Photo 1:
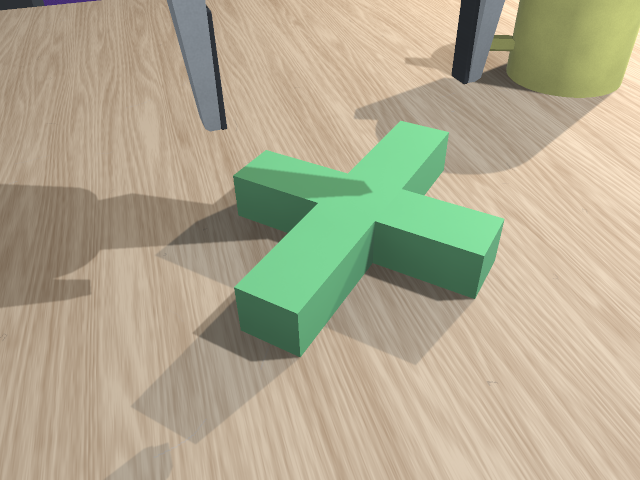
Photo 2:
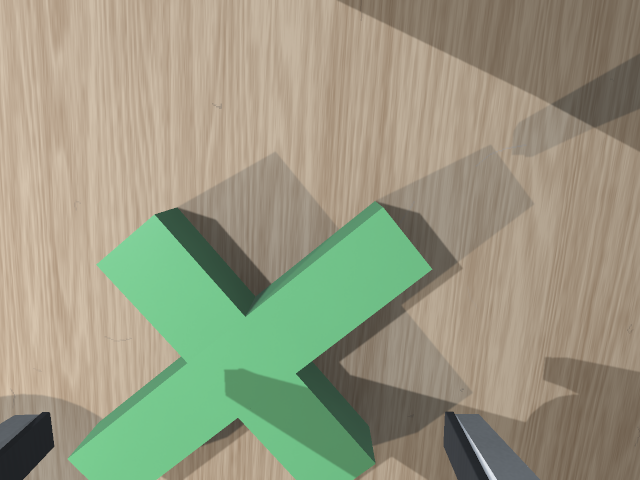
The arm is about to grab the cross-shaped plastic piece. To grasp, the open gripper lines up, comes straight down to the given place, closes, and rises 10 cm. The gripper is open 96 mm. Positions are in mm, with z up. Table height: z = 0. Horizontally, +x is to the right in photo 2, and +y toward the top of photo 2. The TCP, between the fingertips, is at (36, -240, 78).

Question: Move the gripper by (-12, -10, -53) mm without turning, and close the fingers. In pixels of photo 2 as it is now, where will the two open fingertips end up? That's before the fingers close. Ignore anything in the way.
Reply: (112, 365) and (371, 364)

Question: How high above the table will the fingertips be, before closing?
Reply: 25 mm

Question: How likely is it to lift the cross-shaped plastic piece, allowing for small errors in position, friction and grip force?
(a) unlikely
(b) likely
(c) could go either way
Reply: c

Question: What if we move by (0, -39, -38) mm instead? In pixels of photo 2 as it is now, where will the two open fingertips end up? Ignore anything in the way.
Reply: (132, 462) and (407, 462)
